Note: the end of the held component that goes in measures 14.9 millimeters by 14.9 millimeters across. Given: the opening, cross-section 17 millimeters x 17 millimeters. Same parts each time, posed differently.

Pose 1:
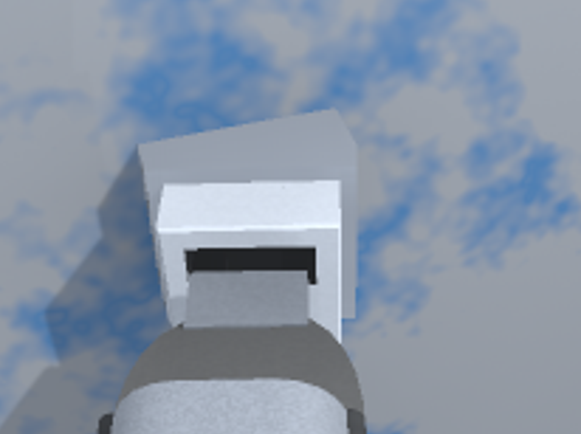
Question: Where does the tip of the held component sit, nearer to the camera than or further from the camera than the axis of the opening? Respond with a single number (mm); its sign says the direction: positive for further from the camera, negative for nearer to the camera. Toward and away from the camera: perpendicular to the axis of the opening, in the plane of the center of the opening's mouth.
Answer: 0

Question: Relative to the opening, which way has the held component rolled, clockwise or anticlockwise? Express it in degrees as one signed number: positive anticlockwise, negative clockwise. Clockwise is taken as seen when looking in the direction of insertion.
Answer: 0.0

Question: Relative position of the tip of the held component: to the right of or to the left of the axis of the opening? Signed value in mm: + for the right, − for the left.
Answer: 0

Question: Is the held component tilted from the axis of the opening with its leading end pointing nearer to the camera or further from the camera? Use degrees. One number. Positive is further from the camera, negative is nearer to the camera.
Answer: 0.0
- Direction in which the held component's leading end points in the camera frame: [-0.05, -0.71, 0.70]

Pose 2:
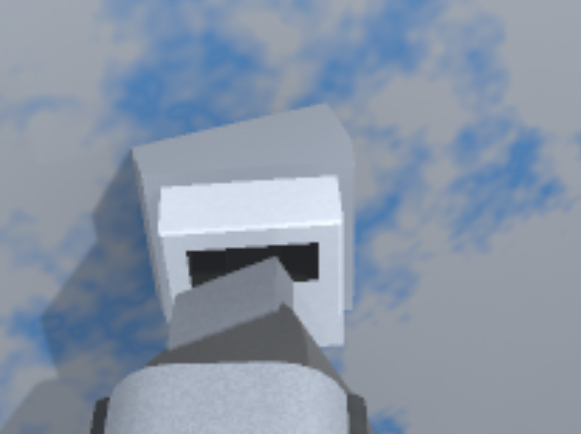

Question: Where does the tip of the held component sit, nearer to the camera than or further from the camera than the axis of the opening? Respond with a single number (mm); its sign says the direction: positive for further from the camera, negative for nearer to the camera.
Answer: 0

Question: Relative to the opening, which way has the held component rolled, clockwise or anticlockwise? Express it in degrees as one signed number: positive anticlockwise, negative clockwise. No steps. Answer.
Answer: +24.9

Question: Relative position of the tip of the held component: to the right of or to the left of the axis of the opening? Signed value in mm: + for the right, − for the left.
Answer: -1

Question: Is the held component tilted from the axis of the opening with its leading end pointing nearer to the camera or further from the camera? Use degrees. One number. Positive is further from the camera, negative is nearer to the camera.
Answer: +1.2
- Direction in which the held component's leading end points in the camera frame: [-0.05, -0.71, 0.70]

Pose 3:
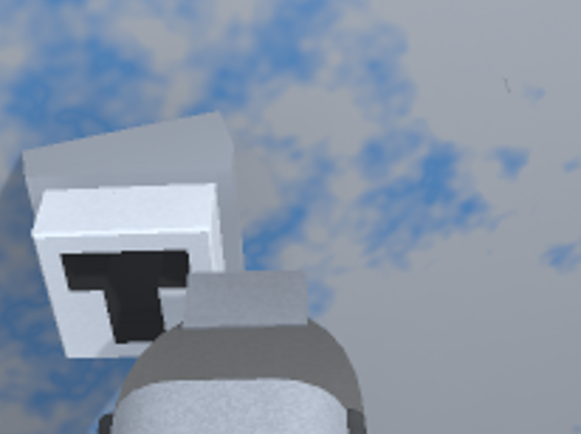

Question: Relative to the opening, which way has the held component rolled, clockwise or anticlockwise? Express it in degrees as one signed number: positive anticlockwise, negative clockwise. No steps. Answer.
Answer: 0.0

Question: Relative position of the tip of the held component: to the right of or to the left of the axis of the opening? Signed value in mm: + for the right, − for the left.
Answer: +16

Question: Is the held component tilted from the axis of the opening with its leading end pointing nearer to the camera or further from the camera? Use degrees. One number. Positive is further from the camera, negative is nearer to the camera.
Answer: 0.0
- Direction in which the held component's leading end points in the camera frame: [-0.05, -0.71, 0.70]

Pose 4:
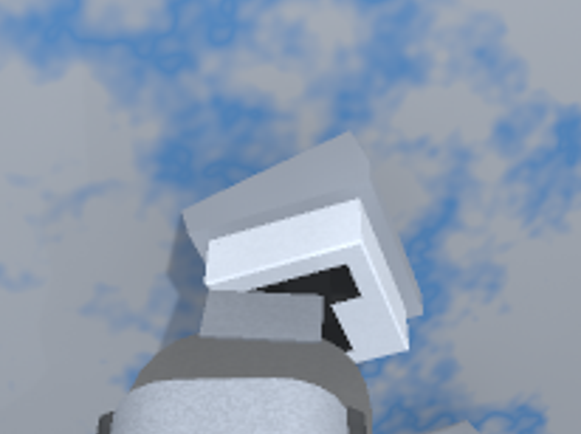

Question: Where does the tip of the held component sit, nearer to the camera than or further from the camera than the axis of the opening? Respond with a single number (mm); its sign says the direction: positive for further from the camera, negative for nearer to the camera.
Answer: -7

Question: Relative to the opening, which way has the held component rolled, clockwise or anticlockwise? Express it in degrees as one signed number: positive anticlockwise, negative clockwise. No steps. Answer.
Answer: -21.7

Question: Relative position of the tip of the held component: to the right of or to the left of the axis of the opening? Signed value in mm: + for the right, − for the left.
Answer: -6

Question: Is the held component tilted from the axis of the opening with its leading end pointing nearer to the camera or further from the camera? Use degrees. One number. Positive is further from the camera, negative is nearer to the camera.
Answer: +7.5
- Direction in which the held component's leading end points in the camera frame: [0.00, -0.61, 0.79]

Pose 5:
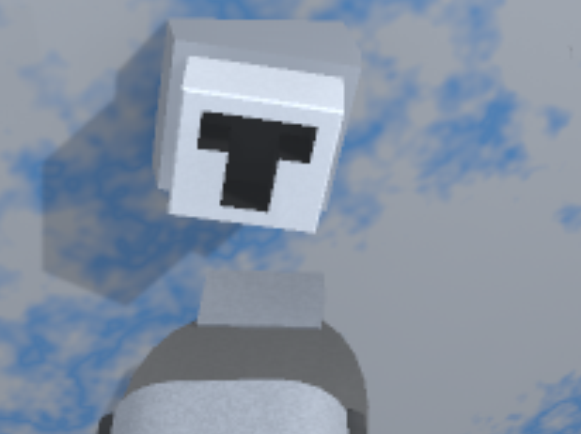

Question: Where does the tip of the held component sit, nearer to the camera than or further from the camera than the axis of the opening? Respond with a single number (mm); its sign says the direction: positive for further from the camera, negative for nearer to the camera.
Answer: +4

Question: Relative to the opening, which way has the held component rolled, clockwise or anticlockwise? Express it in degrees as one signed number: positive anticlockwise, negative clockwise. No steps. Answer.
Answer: +11.5

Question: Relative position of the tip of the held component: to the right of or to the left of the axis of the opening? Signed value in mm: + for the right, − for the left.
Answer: +4
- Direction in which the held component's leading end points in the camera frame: [0.02, -0.71, 0.71]

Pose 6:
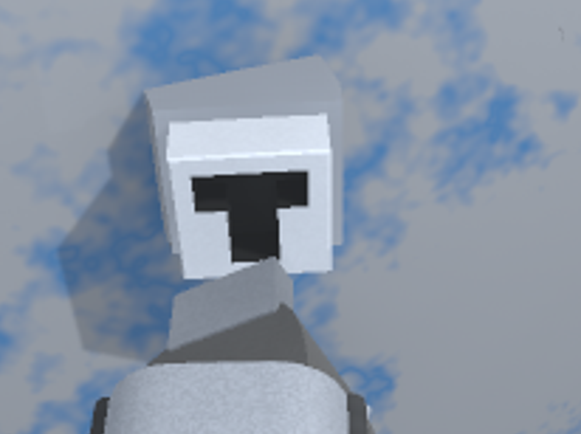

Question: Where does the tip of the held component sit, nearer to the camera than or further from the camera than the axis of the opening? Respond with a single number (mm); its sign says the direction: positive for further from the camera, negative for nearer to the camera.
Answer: -2

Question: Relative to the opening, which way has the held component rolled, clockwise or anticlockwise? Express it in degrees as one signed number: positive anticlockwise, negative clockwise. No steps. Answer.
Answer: +25.4

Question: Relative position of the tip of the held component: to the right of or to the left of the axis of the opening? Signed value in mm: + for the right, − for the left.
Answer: 0
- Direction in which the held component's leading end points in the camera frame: [-0.05, -0.71, 0.71]

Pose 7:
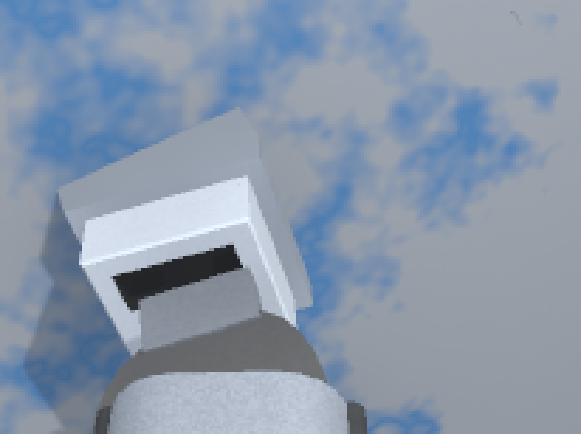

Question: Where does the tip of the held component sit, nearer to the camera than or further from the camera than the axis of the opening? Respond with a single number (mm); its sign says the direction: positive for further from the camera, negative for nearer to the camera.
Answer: -1

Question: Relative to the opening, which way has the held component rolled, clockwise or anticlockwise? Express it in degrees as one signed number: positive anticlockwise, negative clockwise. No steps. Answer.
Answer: -1.2

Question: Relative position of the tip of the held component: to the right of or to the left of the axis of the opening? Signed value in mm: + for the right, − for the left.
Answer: +2

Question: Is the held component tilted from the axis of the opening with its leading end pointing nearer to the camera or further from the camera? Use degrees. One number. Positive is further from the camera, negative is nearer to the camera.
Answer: +1.6
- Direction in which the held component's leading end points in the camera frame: [-0.22, -0.66, 0.72]

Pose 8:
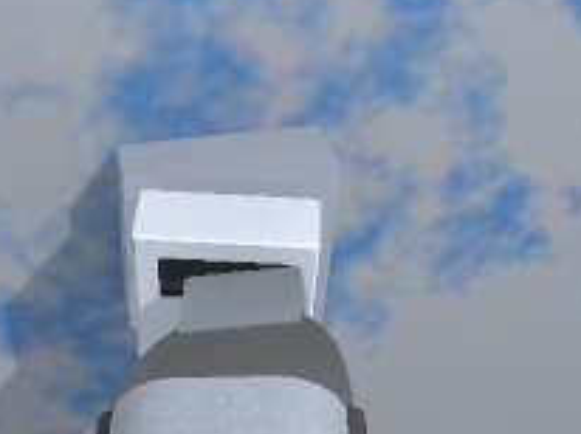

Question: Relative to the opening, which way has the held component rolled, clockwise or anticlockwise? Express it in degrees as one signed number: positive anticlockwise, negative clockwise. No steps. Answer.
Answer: +12.2

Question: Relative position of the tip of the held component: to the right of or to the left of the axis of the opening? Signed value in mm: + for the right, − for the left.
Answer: +4

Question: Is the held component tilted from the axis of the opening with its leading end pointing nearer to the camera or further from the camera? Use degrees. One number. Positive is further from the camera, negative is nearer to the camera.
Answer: 0.0
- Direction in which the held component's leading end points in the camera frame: [-0.05, -0.71, 0.70]
